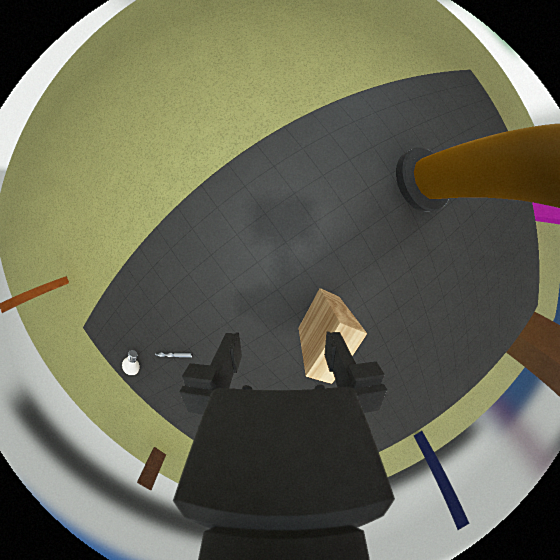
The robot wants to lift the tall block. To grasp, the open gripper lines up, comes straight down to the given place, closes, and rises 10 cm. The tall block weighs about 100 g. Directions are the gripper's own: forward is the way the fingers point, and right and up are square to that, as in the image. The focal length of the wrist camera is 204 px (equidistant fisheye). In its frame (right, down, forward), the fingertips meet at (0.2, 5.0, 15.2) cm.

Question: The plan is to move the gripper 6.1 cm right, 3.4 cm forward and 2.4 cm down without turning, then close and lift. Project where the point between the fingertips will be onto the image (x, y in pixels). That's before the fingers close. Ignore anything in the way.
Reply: (344, 343)

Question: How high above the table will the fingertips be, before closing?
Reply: 7.5 cm

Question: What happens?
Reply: A finger hits the tall block on the way in.

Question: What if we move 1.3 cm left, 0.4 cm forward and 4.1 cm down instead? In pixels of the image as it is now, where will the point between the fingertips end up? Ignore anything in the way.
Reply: (268, 380)

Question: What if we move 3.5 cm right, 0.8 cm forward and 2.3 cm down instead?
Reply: (323, 360)
